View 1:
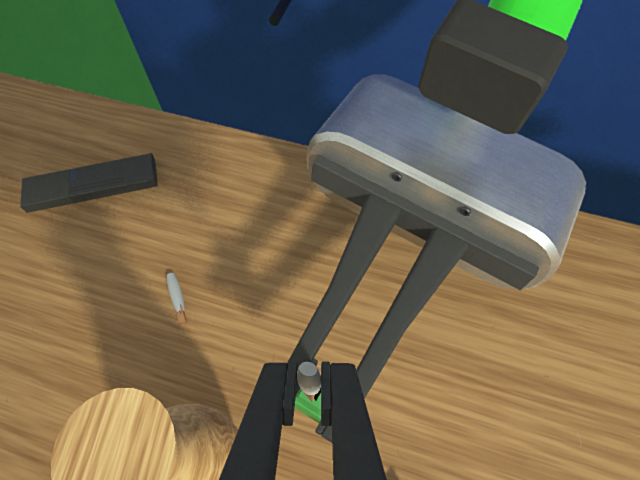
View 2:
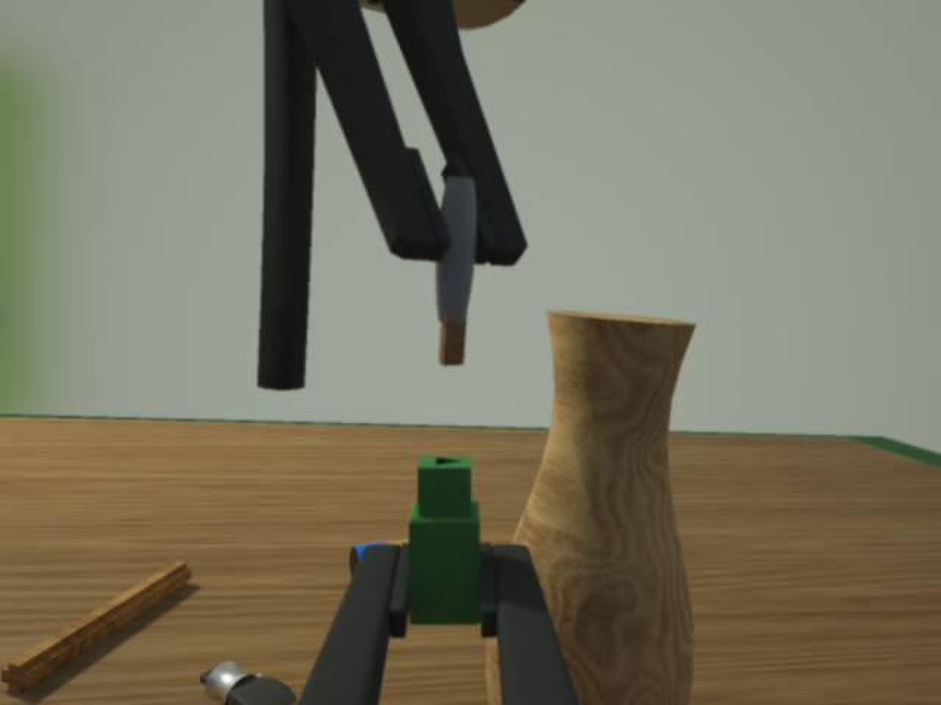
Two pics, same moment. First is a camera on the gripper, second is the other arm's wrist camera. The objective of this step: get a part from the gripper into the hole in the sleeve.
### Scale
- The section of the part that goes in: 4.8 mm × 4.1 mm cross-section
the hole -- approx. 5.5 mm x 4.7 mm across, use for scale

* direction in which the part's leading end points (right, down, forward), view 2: [-0.07, 0.99, 0.12]
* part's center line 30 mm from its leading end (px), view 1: (308, 370)
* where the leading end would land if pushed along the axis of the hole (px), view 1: (309, 400)
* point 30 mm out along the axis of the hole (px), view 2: (444, 287)
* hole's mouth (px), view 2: (445, 461)

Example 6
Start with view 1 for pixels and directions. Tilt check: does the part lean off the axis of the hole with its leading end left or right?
right

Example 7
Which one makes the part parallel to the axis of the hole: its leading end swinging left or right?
left
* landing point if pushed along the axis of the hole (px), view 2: (448, 455)

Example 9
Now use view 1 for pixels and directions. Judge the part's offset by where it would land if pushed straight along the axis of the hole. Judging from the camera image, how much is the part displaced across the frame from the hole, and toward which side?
2.4 mm toward the left

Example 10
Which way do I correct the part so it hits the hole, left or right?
right

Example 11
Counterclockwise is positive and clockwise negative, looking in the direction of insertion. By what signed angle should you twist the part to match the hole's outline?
-12°

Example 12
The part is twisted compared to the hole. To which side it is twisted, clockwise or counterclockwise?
Counterclockwise

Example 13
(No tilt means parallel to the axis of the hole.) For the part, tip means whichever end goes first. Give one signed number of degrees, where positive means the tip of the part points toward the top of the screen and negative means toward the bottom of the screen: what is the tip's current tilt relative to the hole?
-3

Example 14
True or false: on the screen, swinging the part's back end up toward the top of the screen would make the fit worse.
True

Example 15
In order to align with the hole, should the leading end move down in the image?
no

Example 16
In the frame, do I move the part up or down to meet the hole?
up
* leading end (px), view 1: (310, 393)
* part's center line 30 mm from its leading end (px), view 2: (459, 191)
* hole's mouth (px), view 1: (315, 392)
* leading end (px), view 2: (448, 364)
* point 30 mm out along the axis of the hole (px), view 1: (320, 376)

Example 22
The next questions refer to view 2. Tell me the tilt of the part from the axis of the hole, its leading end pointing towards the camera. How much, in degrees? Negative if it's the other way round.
-1

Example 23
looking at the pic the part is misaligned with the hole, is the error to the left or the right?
to the right

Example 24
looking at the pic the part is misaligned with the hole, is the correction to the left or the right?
to the left
